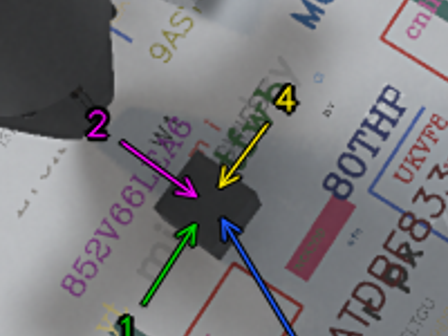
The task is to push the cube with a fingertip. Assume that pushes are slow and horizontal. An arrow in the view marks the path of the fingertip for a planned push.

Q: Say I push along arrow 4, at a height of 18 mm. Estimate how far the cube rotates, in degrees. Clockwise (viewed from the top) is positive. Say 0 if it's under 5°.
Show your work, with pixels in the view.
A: The push goes from [267, 124] to [220, 186].
In the view, it goes mostly down.
The center of mass is at [208, 206].
The push's line passes through the center of mass.
Pushing down, through the center of mass, slides it with almost no turn.
Answer: 0
